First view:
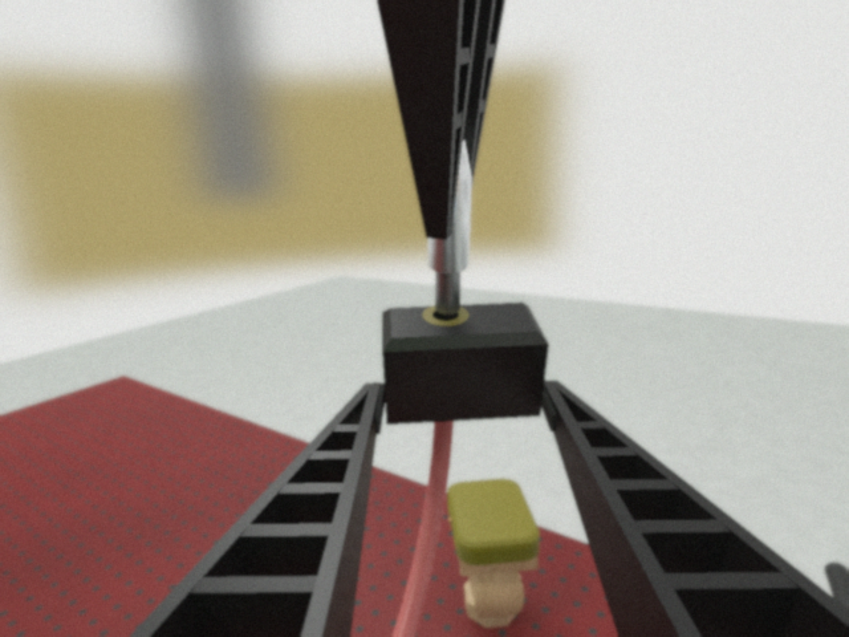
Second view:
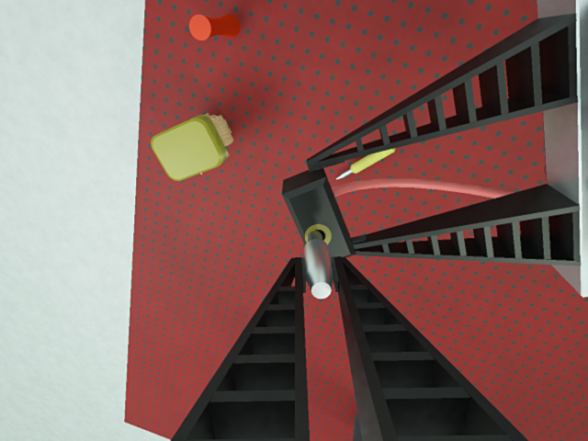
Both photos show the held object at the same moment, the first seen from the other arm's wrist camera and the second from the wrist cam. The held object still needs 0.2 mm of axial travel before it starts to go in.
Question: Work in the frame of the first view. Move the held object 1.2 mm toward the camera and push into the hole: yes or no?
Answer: Yes. It's already straight, so go ahead.
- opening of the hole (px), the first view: [445, 314]
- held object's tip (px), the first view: [447, 311]
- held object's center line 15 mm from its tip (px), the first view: [448, 246]
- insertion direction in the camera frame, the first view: [0.01, 0.88, 0.48]
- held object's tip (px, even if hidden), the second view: [314, 236]
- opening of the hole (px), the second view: [318, 236]
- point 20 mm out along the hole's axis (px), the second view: [321, 262]
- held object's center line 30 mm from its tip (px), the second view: [319, 279]
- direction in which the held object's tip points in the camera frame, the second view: [0.00, -0.39, 0.92]
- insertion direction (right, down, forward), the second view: [0.00, -0.39, 0.92]
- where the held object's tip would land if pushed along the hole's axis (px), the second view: [314, 236]
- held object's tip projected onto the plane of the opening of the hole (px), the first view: [447, 312]
